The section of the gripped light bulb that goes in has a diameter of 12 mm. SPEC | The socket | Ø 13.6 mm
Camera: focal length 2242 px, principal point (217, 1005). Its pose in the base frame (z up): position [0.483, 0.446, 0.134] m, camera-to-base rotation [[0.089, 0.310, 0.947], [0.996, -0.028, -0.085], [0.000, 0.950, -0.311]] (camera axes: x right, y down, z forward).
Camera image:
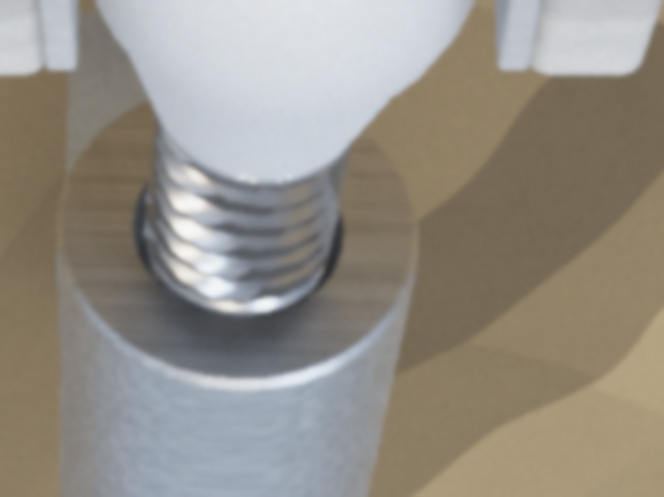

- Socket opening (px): (238, 228)
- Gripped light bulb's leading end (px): (236, 243)
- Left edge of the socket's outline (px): (133, 217)
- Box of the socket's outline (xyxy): [133, 140, 343, 318]
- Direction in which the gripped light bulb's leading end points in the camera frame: [-0.09, 0.39, 0.92]
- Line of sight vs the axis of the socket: 37°
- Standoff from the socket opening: 1.8 mm
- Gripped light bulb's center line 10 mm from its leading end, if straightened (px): (246, 135)
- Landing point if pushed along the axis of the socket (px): (235, 261)
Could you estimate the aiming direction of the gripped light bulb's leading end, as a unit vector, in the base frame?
[0.98, -0.18, 0.08]
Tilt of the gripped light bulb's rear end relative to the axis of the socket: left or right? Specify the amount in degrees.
2° right
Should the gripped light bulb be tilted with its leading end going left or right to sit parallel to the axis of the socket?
Right
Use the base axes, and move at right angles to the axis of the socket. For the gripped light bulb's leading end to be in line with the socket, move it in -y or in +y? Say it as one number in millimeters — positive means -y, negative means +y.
-0.2
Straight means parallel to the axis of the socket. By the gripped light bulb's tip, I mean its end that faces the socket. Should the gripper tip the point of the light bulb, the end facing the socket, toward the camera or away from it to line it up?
Away from it
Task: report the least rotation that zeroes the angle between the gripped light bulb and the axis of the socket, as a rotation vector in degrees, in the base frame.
[1, 5, 2]
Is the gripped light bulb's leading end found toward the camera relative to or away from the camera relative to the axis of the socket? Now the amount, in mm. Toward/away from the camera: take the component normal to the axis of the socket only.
2.6 mm toward
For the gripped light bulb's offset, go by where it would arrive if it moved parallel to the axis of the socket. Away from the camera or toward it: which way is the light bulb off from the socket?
toward
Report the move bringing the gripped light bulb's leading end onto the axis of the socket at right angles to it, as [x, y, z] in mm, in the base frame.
[0.0, 0.2, -2.5]
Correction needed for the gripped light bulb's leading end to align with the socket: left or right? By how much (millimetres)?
0.0 mm
